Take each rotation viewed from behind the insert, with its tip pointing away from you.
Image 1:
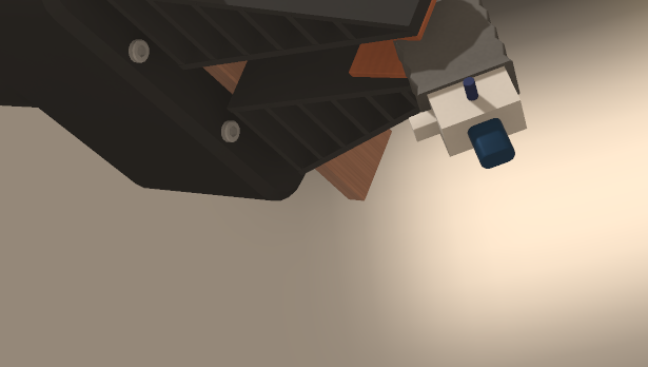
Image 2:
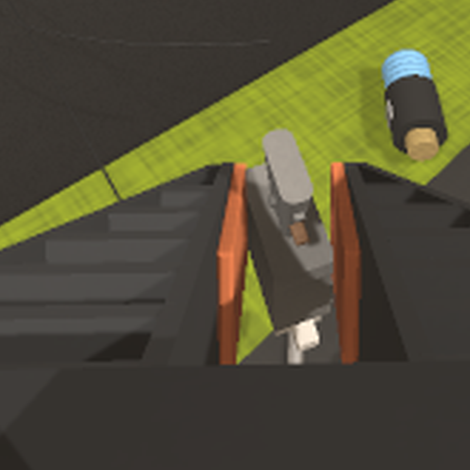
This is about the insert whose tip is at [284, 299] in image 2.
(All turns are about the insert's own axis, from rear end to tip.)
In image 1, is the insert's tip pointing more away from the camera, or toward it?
Toward
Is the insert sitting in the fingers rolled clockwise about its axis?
No
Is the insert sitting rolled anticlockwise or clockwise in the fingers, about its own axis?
Anticlockwise
